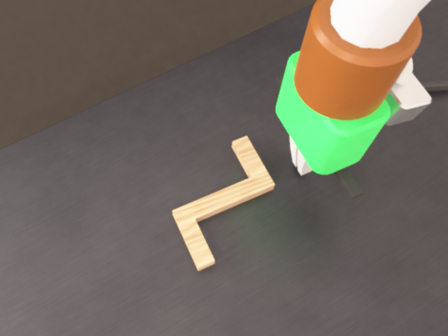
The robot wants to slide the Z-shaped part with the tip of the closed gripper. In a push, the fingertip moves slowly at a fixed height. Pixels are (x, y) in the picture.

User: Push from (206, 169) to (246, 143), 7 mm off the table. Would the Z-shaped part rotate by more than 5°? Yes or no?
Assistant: Yes
